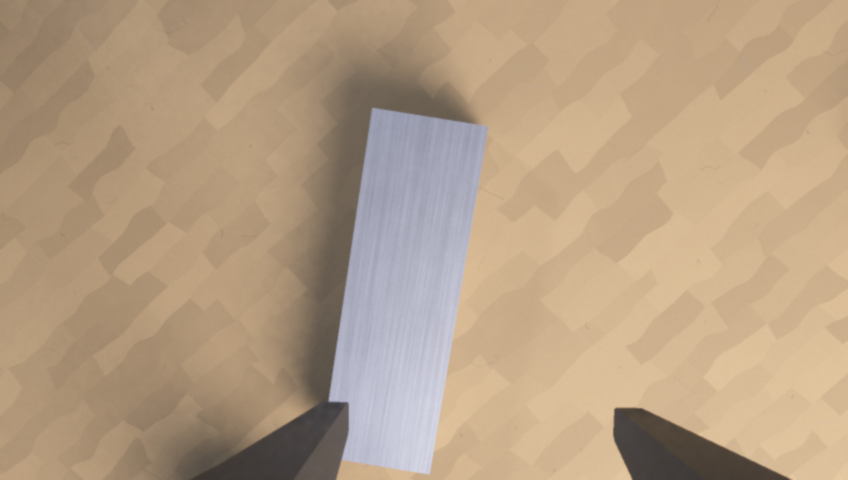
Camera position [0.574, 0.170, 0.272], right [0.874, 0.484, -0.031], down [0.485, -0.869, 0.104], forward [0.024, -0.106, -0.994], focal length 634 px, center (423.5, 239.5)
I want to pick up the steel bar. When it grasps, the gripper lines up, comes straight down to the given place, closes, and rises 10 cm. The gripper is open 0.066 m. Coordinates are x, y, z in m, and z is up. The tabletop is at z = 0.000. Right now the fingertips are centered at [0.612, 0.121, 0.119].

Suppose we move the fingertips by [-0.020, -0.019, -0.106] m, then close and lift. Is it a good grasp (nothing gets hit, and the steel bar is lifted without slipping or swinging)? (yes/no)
no

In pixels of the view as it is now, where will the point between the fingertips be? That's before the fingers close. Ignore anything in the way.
[402, 337]

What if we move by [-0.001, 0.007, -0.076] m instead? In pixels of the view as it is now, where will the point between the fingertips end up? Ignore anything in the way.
[474, 322]

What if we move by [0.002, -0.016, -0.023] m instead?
[455, 440]
